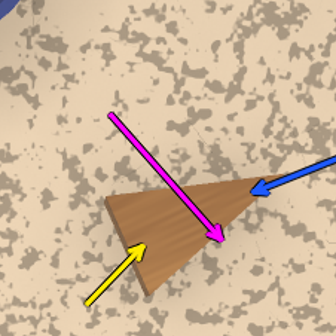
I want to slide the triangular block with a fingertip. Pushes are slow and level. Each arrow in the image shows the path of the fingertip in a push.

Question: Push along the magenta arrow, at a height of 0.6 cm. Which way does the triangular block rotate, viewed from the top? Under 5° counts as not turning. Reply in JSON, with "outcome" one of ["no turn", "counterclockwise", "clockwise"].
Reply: {"outcome": "clockwise"}
